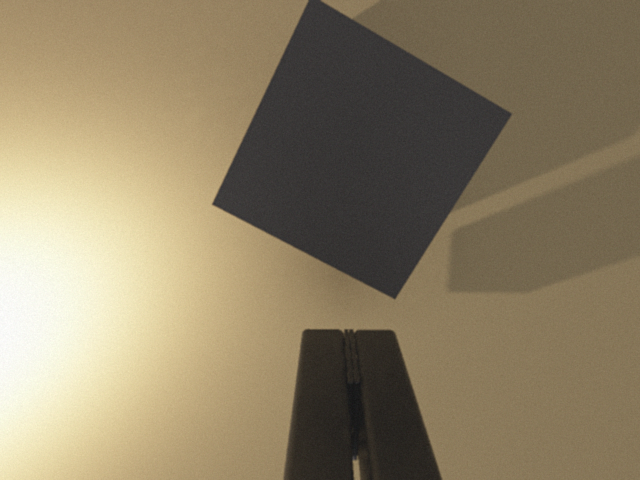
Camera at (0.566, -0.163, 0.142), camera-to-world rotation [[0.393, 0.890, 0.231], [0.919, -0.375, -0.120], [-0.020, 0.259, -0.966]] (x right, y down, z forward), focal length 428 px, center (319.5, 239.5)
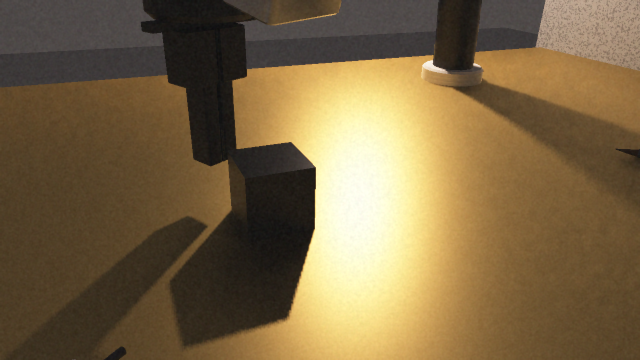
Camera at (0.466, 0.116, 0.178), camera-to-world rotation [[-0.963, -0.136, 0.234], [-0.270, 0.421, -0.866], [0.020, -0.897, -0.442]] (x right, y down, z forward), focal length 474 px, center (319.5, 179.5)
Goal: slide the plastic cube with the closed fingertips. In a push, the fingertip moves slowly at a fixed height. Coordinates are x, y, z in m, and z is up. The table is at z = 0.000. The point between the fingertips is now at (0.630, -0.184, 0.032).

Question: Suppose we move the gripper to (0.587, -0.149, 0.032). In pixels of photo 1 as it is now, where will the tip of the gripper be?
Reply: (409, 180)

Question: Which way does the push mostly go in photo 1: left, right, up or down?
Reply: up

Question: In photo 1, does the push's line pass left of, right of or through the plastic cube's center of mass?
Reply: Right of it

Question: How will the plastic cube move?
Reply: It slides, and turns counterclockwise by about 40° (seen from above).
